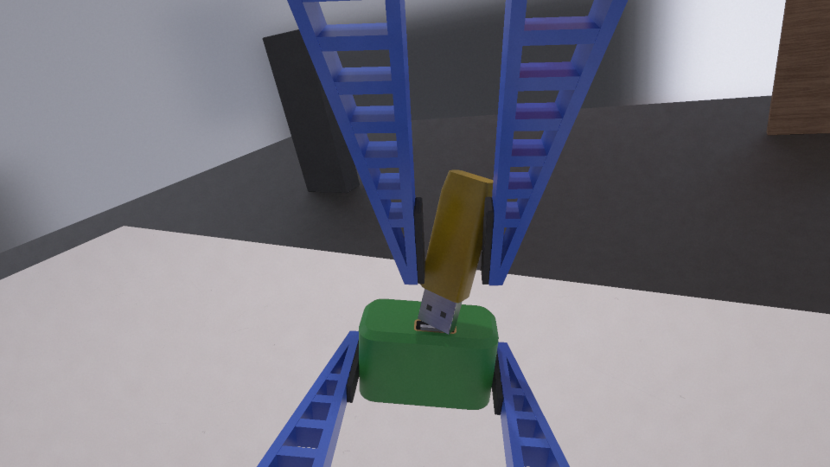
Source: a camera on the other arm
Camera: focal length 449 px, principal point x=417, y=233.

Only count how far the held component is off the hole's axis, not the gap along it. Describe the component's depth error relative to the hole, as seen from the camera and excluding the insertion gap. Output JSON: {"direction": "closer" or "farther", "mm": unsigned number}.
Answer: {"direction": "closer", "mm": 1.5}
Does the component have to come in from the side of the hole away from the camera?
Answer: No
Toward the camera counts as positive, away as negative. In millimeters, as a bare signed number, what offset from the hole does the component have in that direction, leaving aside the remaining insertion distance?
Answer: 1.5
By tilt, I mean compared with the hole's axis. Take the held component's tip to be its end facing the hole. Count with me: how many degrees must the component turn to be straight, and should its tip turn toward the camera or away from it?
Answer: 8 degrees, away from the camera.
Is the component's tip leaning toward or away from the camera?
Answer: It's leaning toward the camera.
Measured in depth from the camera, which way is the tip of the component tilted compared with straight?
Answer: Toward the camera
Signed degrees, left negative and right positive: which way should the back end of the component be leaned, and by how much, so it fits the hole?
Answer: -9°
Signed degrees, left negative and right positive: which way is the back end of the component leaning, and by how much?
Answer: +9°
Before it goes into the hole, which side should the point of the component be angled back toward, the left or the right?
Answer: It should be angled back toward the right.
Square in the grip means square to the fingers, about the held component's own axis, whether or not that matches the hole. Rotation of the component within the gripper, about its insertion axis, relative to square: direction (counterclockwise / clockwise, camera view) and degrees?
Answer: clockwise, 29°
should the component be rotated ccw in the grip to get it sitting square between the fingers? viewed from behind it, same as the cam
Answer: yes
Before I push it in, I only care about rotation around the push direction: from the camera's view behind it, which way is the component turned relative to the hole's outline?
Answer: Clockwise
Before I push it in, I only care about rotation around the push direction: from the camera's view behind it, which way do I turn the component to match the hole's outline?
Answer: Counterclockwise
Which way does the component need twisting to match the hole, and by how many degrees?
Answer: Counterclockwise, 30°
